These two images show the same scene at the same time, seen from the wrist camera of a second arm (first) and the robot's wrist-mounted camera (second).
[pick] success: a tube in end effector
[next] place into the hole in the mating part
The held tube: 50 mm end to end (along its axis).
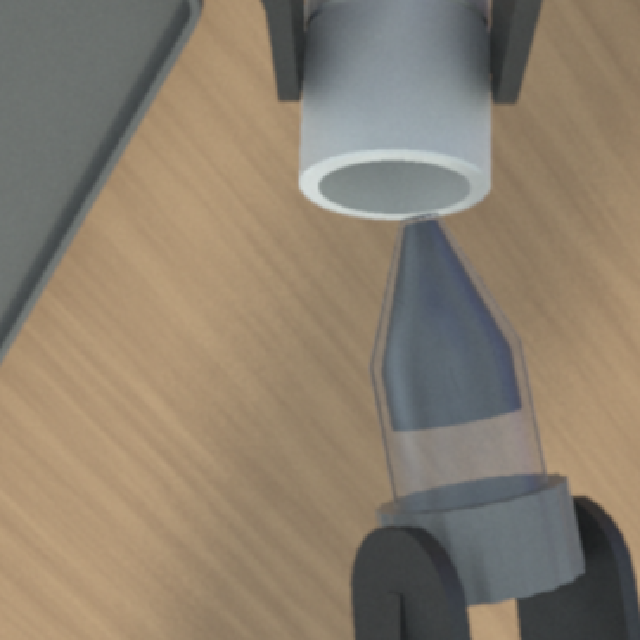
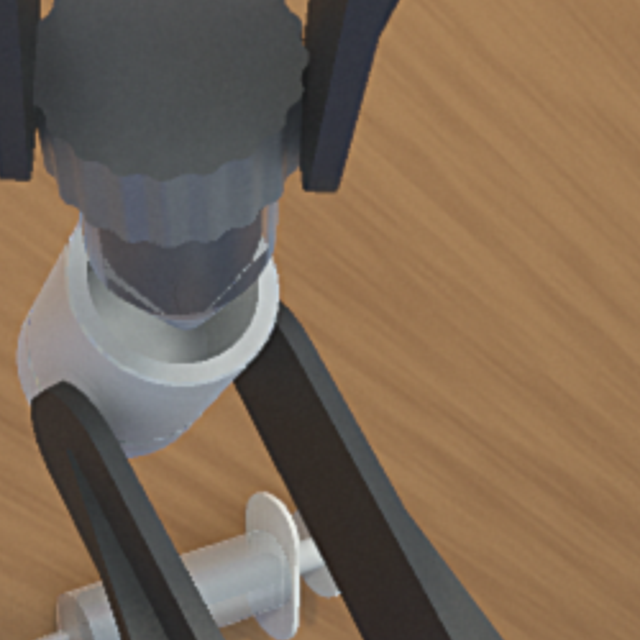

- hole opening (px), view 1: (394, 188)
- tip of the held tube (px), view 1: (419, 216)
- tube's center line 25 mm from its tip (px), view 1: (453, 397)
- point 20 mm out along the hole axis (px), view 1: (392, 325)
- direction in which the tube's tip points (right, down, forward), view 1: [-0.18, -0.98, 0.03]
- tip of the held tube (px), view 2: (185, 309)
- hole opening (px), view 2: (173, 279)
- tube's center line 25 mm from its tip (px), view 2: (177, 199)
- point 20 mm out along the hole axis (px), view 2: (221, 213)
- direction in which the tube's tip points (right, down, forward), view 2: [0.09, 0.39, 0.92]
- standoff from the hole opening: 6 mm
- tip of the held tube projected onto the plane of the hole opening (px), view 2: (172, 327)
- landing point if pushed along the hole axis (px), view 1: (419, 175)
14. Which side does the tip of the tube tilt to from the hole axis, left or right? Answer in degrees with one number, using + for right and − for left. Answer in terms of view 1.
-11
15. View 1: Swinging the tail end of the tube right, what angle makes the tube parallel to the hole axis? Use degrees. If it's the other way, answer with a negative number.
-11
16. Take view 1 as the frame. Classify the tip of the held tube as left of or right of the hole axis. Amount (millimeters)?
3 mm right
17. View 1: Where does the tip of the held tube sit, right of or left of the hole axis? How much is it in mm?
3 mm right
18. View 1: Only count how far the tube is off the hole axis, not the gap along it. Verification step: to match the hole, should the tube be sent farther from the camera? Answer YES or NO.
YES
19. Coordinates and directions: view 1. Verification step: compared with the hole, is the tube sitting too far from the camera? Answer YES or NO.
NO
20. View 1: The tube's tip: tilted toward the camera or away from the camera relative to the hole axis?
toward
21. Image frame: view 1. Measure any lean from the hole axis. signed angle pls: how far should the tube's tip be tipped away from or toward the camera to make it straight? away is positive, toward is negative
+15°
